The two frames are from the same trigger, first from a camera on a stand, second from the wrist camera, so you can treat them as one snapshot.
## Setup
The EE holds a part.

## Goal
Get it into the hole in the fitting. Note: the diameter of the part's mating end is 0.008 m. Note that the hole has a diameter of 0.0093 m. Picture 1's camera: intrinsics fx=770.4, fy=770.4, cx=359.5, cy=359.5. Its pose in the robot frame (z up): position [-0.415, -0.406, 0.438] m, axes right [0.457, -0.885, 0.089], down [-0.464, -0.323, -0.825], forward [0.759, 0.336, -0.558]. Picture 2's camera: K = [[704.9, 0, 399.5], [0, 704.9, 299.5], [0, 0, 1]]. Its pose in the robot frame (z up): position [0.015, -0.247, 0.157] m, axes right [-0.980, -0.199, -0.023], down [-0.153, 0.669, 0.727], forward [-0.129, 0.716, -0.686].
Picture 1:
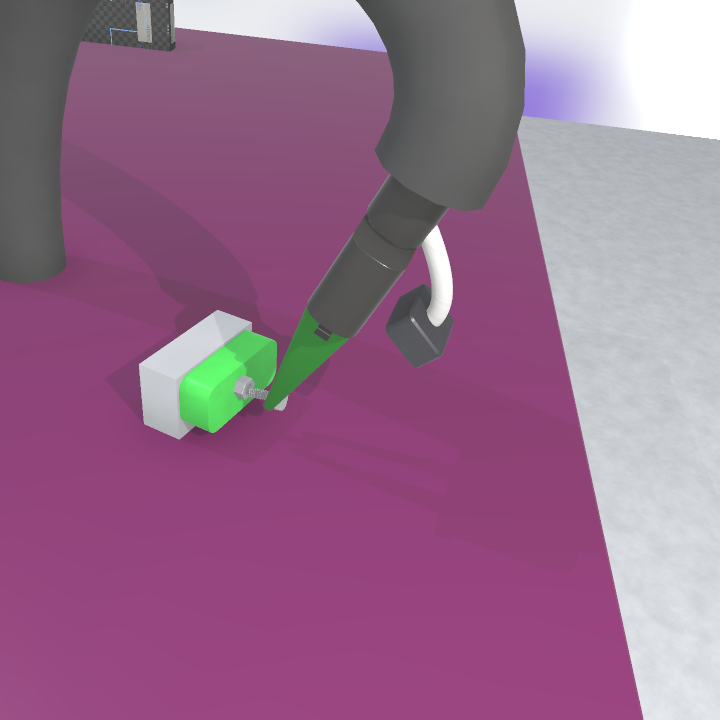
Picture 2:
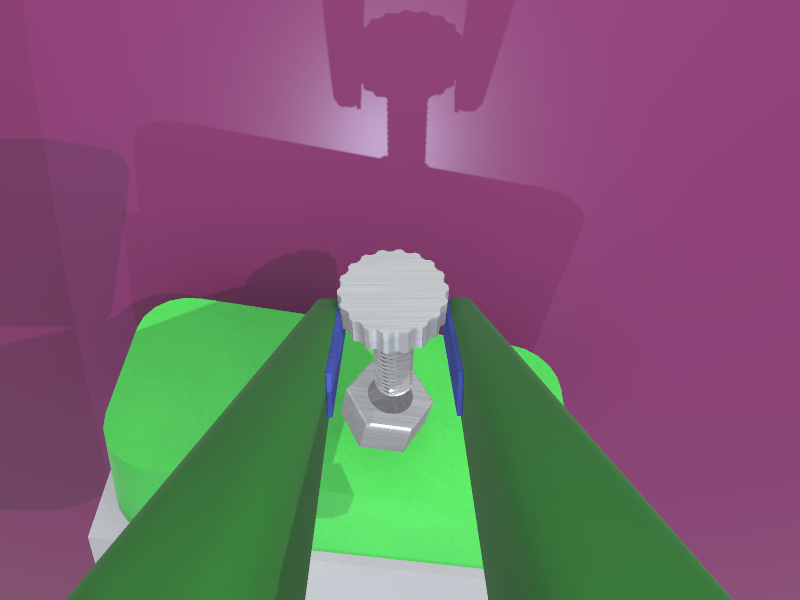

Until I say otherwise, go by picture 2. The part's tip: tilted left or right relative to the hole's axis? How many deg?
10 degrees right
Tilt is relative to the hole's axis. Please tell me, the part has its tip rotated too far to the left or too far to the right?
Too far to the right.
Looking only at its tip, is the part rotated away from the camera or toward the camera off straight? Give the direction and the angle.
Away from the camera, 6°
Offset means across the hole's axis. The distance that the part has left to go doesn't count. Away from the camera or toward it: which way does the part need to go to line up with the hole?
toward
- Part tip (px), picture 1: [250, 392]
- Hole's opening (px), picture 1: [248, 389]
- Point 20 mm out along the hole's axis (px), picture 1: [270, 397]
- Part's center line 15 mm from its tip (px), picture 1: [268, 395]
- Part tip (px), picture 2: [393, 380]
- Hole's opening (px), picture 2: [390, 394]
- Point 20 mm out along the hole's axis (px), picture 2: [411, 331]
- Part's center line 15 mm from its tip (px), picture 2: [393, 336]
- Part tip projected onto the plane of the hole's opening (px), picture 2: [392, 386]
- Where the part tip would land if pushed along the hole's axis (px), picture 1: [248, 391]
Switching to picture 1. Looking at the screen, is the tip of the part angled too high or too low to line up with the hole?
Too low
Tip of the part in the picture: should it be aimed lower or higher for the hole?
higher
